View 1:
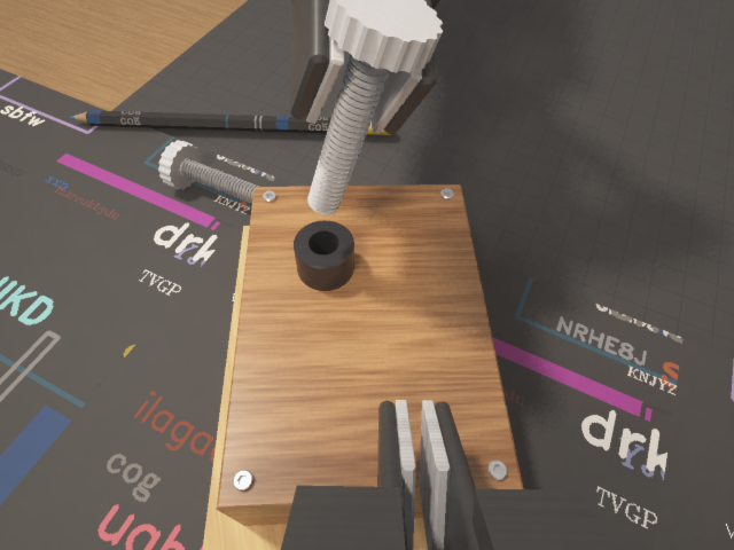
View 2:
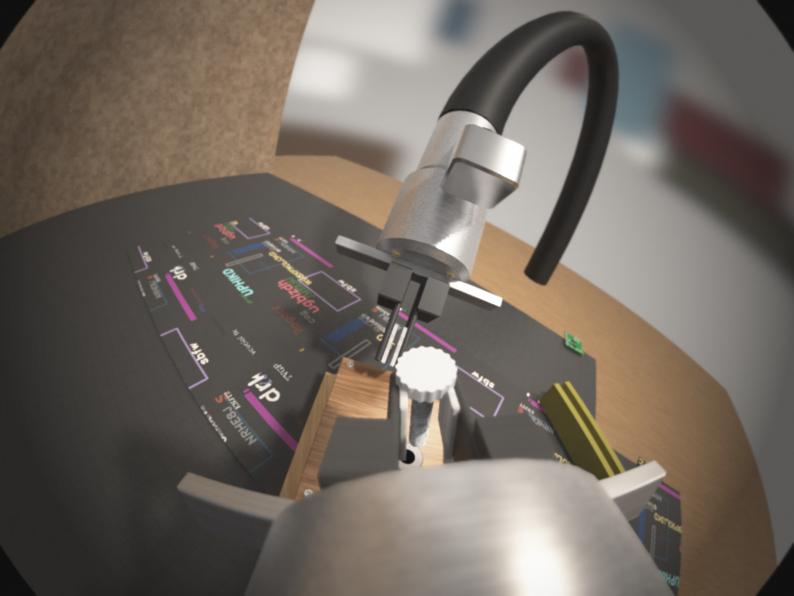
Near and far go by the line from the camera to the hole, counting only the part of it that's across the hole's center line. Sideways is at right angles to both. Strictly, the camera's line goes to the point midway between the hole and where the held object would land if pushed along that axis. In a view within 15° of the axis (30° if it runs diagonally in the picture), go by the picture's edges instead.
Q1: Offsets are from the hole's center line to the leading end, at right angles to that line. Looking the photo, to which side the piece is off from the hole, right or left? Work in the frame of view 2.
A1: Left
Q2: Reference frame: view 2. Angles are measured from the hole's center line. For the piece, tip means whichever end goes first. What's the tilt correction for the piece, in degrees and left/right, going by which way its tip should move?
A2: 13° left
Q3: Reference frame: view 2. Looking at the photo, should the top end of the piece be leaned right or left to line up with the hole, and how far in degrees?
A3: Right, 13°
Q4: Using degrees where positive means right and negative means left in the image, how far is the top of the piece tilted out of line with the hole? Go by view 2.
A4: -13°
